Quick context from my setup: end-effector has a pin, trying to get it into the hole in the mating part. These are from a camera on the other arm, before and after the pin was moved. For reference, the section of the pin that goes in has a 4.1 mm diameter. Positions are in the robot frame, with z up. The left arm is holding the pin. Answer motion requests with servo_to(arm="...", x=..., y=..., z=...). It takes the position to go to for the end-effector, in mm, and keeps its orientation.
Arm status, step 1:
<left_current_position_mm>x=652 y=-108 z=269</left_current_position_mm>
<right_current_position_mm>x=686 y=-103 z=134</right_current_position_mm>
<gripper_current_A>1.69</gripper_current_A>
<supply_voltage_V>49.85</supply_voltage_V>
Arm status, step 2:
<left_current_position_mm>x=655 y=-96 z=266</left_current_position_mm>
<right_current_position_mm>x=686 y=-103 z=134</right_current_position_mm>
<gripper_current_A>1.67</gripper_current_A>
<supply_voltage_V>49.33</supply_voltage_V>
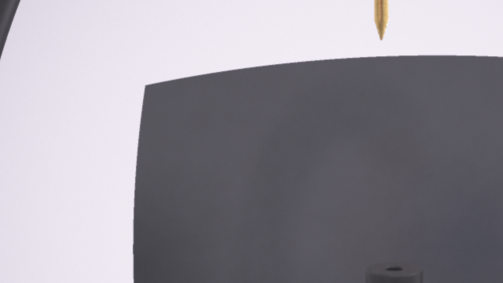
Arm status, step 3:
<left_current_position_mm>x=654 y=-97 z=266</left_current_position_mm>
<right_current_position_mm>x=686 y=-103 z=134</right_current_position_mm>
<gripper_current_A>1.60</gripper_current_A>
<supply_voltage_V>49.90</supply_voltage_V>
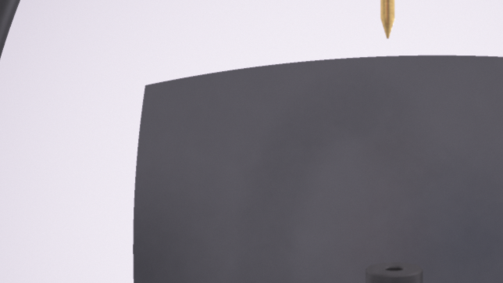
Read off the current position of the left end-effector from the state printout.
x=654 y=-97 z=266
